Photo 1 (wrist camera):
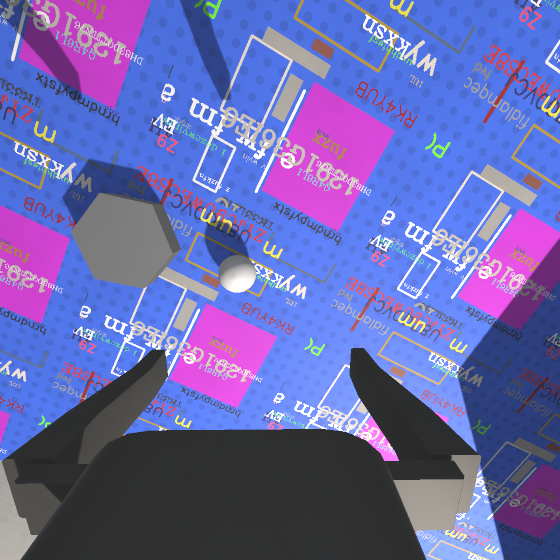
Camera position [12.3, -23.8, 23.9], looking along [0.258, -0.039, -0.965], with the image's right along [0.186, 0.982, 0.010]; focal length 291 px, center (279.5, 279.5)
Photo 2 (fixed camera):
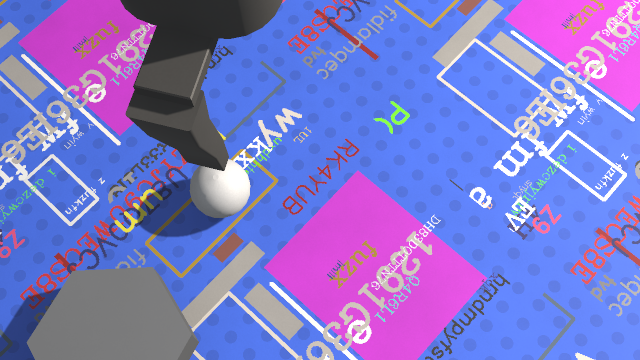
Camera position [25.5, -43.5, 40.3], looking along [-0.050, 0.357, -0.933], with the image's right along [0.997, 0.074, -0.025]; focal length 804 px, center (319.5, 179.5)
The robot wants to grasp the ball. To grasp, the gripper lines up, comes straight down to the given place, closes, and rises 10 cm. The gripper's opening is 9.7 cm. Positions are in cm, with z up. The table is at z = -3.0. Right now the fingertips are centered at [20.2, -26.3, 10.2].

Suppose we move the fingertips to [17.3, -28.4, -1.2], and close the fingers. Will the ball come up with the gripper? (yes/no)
yes

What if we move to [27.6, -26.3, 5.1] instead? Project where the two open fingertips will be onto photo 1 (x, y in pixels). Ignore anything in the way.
[219, 412] and [345, 411]

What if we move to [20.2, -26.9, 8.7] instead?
[164, 351] and [332, 350]

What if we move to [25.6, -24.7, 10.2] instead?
[219, 441] and [388, 440]

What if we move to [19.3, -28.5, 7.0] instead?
[146, 329] and [300, 328]
